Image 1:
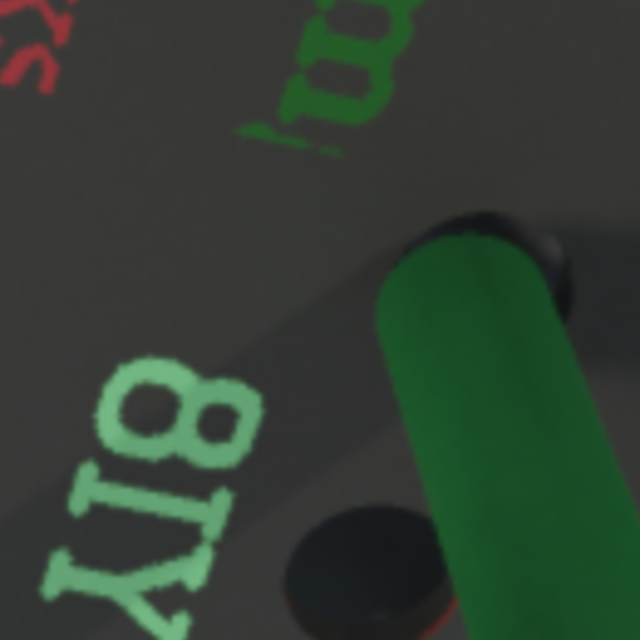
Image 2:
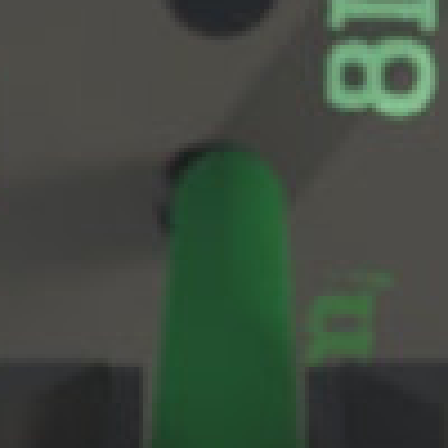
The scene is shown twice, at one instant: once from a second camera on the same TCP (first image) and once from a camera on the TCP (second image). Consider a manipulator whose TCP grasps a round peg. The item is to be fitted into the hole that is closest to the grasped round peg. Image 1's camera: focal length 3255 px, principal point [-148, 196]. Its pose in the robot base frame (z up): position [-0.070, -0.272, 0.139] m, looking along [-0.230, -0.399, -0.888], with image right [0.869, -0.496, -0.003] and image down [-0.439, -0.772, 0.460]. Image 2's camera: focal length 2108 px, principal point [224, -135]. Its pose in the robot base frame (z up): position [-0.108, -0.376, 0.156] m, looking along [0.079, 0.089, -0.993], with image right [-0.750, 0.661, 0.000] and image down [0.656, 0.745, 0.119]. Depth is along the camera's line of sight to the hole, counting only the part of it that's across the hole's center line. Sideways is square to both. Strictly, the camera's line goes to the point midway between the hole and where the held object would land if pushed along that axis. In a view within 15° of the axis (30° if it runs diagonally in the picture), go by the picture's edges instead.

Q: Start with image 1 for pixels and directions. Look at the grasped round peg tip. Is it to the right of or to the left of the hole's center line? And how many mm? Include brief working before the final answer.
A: Tip at [461, 310], hole at [479, 296]
Gap along the axis ≈ 1.6 mm
Pushed straight in, it lands at [456, 293]
Its miss has a component of 21.3 px to the left
Scale that way ≈ 22.96 px/mm
Offset = 21.3 / 22.96 = 0.9 mm
Answer: left, 0.9 mm
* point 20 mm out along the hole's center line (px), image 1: [566, 547]
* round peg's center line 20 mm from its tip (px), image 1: [551, 566]
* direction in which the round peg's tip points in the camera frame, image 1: [-0.01, -0.46, 0.89]
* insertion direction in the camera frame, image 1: [0.00, -0.46, 0.89]
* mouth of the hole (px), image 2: [214, 198]
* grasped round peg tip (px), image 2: [229, 203]
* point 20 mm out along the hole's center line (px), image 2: [212, 290]
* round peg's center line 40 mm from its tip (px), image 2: [225, 429]
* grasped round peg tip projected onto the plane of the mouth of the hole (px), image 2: [229, 197]

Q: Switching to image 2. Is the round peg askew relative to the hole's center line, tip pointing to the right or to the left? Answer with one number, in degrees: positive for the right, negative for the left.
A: 0
